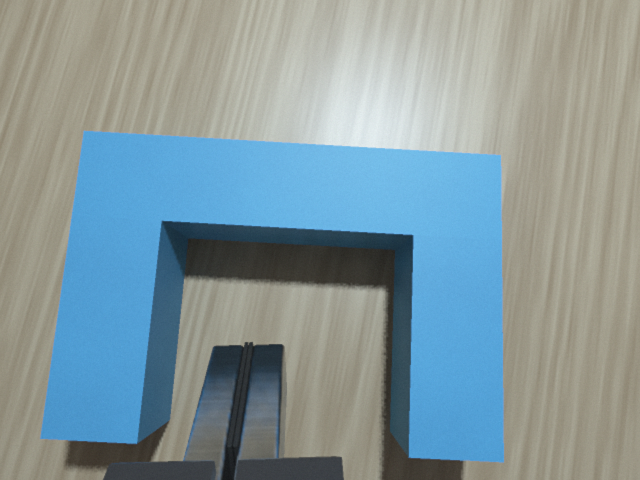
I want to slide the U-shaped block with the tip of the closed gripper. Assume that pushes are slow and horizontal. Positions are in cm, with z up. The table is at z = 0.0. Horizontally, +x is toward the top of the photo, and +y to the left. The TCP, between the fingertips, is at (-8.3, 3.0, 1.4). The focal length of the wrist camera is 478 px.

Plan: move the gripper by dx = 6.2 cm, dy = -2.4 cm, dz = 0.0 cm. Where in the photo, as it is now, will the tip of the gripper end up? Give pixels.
(347, 127)

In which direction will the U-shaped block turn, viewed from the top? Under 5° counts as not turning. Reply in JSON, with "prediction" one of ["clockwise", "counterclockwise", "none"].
{"prediction": "none"}
